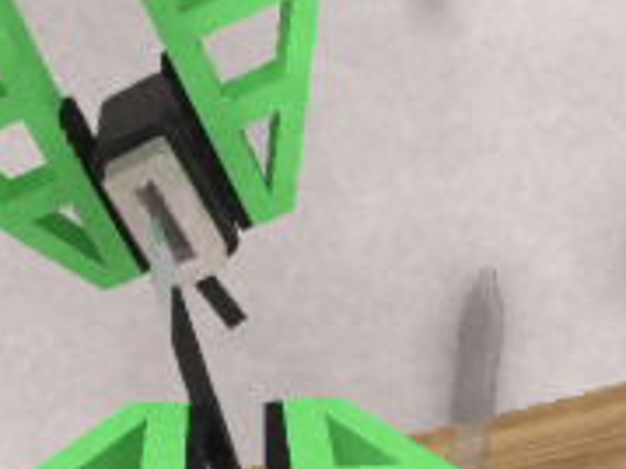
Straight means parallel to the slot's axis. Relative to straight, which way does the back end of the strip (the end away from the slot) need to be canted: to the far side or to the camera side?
Camera side

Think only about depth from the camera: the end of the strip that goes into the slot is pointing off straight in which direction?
Toward the camera

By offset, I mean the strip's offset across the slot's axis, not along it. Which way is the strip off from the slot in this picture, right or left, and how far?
Left, 1.2 mm

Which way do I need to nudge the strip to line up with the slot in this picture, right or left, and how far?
Right, 1.2 mm

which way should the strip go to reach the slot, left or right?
right

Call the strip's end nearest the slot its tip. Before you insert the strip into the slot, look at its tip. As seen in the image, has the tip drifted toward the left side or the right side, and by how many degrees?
The left side, 11 degrees

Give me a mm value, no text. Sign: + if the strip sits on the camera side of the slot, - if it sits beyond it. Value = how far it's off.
-1.0

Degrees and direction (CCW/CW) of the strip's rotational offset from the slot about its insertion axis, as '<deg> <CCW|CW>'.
26 CW

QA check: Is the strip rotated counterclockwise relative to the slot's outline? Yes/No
No
